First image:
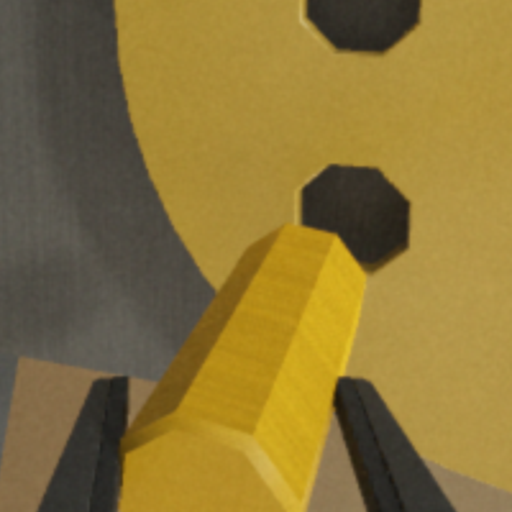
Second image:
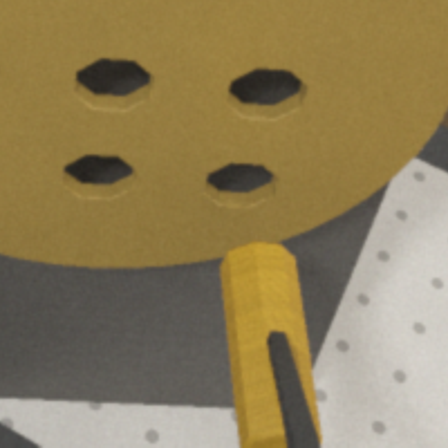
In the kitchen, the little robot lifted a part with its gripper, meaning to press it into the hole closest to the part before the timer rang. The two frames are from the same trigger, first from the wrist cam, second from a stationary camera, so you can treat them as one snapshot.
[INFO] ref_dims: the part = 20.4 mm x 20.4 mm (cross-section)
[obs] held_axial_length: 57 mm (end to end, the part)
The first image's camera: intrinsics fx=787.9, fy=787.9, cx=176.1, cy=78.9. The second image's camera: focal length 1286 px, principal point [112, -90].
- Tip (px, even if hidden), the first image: [303, 280]
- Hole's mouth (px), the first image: [351, 219]
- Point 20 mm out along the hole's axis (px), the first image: [337, 258]
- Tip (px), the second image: [256, 258]
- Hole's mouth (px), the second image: [240, 185]
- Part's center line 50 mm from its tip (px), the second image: [278, 425]
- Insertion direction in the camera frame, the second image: [0.00, -0.67, 0.74]
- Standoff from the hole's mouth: 21.6 mm
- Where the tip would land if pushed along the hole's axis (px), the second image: [250, 197]
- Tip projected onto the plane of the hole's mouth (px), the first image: [322, 235]
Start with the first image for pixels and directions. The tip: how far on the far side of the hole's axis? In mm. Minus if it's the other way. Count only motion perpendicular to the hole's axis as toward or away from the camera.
5.5
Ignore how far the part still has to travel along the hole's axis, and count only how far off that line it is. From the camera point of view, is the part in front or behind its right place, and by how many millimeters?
Behind, 5.5 mm
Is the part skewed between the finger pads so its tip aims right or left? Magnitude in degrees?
Right, 20°
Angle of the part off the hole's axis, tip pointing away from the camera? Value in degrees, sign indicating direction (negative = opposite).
-2
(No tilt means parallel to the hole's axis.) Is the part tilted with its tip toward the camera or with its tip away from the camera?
It's tilted 2° with its tip toward the camera.
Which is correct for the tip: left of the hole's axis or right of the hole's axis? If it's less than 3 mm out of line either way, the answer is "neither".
Left
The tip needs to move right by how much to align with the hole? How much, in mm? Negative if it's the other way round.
4.0
